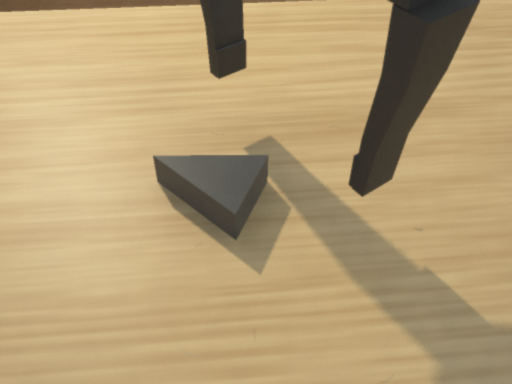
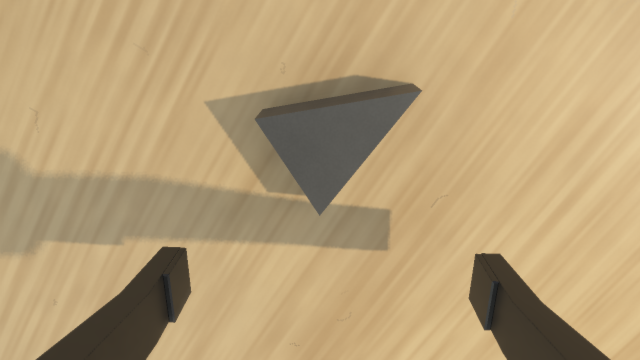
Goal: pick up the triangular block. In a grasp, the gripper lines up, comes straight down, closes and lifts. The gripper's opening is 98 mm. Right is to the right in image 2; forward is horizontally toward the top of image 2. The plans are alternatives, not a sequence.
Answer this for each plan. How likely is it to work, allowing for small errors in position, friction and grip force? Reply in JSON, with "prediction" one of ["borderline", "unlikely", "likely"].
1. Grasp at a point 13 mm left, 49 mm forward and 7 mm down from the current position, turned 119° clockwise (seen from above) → {"prediction": "unlikely"}
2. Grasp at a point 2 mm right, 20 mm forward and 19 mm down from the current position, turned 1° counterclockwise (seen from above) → {"prediction": "borderline"}
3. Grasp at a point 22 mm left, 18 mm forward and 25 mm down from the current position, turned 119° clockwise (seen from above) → {"prediction": "unlikely"}
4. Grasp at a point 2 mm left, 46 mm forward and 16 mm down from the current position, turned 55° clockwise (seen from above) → {"prediction": "likely"}
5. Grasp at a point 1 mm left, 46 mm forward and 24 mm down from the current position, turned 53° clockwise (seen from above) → {"prediction": "likely"}
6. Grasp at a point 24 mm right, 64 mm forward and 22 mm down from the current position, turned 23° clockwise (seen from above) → {"prediction": "likely"}
